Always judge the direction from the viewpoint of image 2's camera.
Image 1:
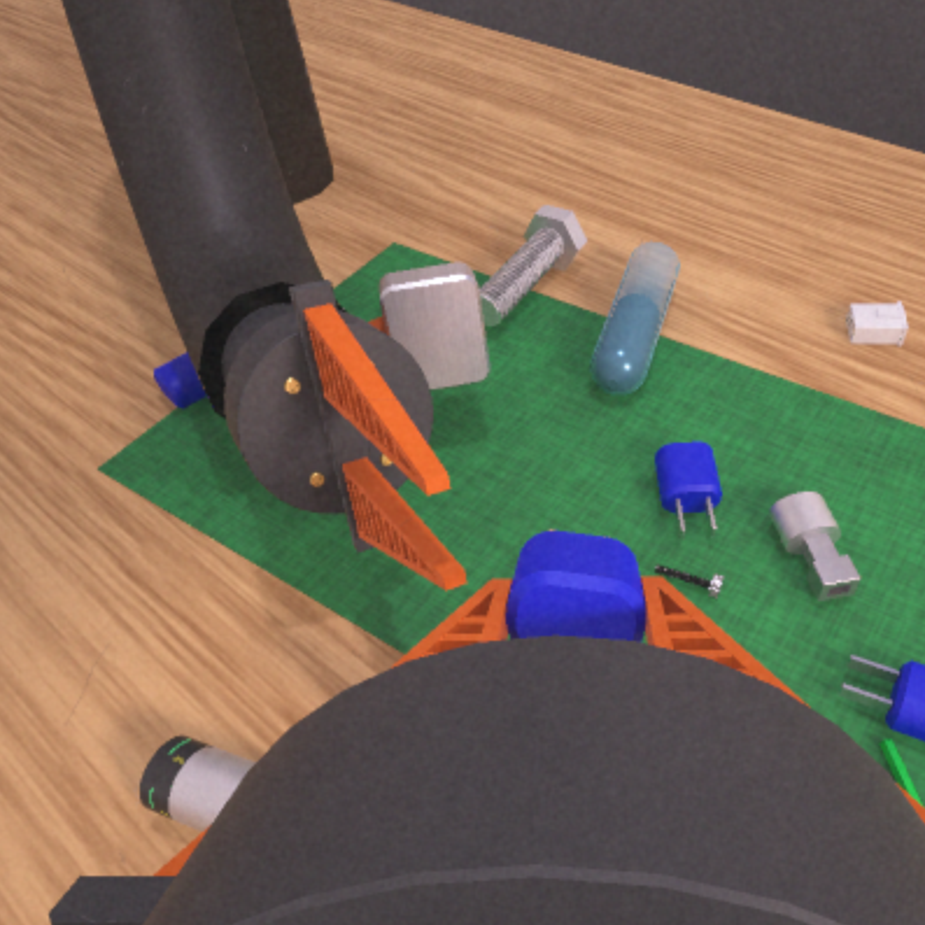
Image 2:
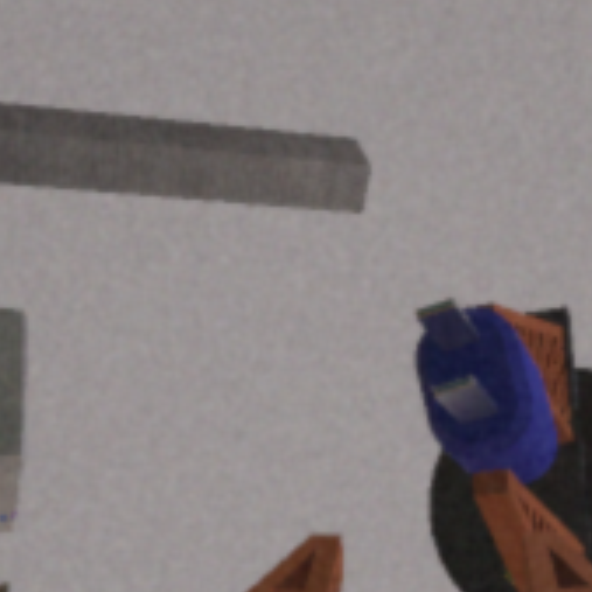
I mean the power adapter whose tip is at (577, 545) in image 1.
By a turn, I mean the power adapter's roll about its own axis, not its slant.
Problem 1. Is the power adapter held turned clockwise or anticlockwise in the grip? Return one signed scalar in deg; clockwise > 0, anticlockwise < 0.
-9

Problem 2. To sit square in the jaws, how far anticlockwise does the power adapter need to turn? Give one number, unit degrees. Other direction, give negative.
-9
